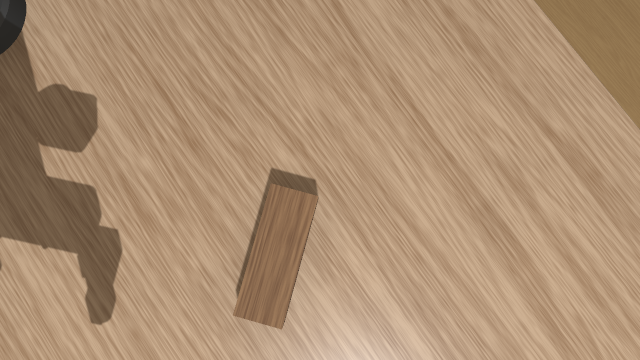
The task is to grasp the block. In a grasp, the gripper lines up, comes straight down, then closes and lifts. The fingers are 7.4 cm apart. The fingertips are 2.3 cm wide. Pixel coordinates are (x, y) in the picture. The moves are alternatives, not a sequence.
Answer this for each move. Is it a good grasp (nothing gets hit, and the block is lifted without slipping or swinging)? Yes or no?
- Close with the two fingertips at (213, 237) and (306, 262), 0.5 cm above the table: Yes
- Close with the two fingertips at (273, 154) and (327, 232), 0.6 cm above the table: No
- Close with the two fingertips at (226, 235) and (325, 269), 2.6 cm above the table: No
